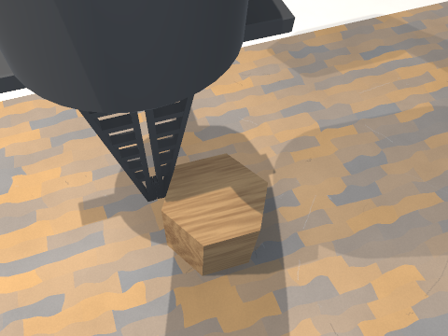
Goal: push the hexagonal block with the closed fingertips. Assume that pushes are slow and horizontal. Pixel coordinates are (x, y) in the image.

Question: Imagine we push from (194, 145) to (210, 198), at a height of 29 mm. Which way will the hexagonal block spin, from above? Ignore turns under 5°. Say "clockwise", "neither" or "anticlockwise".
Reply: neither
